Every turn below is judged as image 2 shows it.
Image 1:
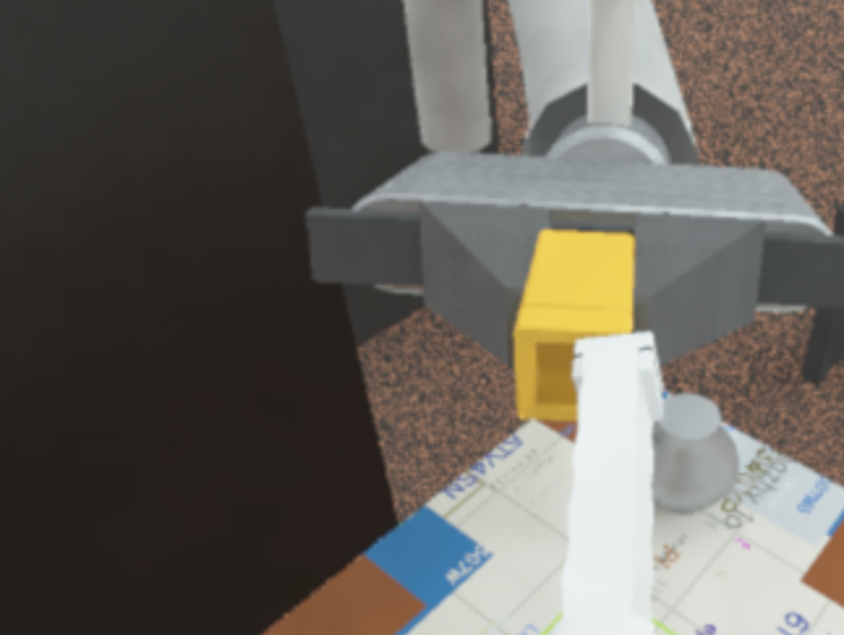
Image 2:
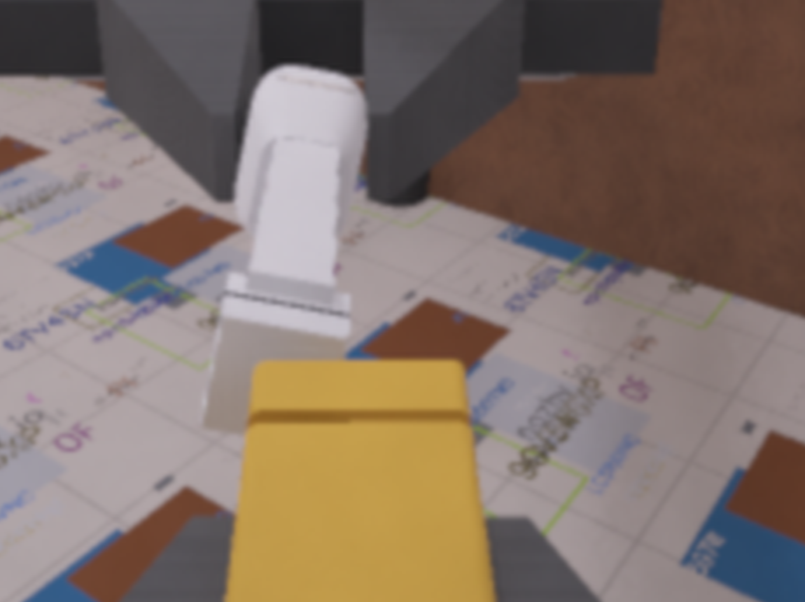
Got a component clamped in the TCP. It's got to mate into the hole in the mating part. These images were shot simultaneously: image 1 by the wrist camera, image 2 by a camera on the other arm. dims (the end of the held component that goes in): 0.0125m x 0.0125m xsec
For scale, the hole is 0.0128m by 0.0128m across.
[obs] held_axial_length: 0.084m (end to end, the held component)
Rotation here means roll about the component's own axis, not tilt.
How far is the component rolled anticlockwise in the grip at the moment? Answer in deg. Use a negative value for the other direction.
-12
